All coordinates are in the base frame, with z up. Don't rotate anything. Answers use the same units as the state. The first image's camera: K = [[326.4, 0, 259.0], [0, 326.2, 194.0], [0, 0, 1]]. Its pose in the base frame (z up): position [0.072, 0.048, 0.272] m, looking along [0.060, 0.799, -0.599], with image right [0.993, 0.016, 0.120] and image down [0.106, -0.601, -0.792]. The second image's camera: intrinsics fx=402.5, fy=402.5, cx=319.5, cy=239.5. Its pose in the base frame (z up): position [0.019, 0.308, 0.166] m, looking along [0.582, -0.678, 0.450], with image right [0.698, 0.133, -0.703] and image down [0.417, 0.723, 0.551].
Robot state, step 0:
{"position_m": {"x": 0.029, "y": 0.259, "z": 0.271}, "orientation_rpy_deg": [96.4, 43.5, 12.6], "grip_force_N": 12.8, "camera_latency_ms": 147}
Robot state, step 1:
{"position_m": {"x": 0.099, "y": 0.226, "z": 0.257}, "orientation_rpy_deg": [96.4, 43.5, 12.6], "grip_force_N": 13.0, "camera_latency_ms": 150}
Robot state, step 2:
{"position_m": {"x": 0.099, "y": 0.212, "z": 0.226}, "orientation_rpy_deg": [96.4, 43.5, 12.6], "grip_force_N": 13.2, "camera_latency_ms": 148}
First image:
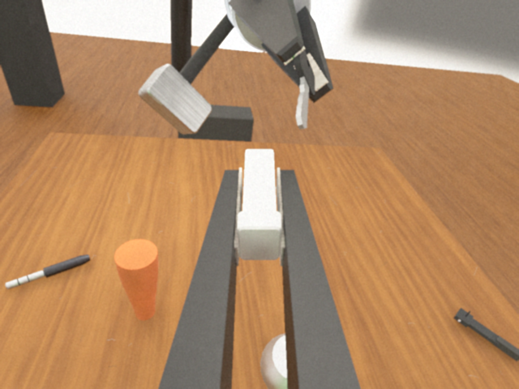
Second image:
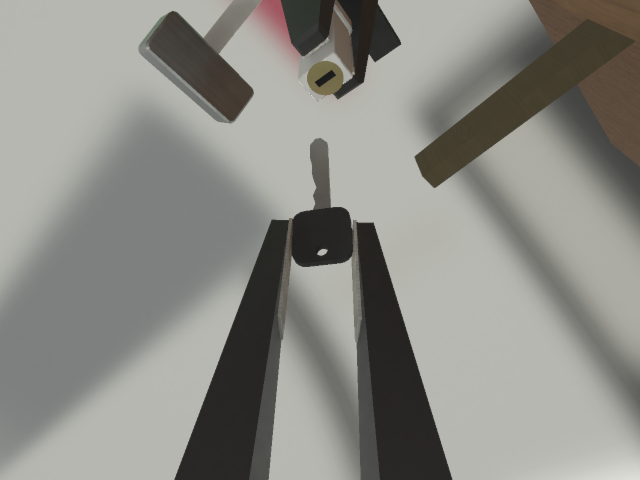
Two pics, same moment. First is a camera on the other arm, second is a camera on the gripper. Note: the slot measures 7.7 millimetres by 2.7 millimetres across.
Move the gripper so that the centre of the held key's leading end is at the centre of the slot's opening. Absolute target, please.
{"x": 0.084, "y": 0.210, "z": 0.207}

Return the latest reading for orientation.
[96.4, 43.5, 12.6]

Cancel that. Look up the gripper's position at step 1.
{"x": 0.099, "y": 0.226, "z": 0.257}

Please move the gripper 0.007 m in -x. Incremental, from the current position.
{"x": -0.007, "y": 0.000, "z": 0.000}
